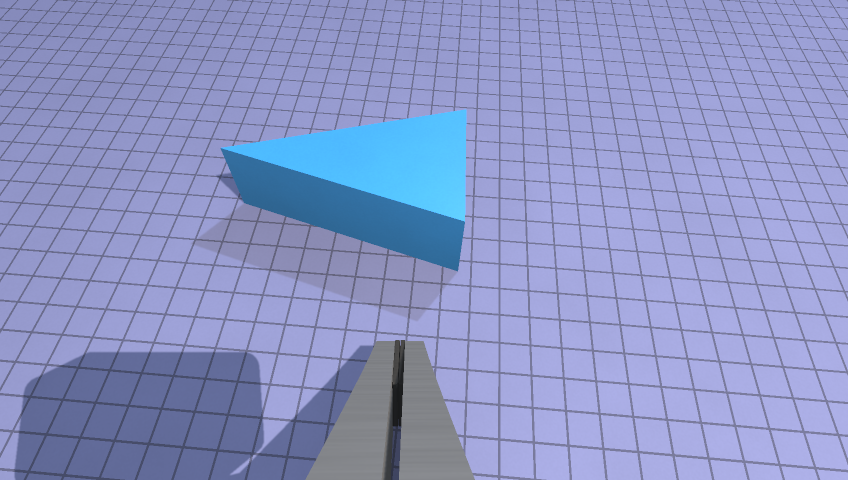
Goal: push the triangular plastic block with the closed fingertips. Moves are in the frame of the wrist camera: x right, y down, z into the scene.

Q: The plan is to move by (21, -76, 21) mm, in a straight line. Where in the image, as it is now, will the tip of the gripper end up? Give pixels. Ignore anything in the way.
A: (465, 120)

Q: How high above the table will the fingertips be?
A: 38 mm

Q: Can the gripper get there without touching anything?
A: No.
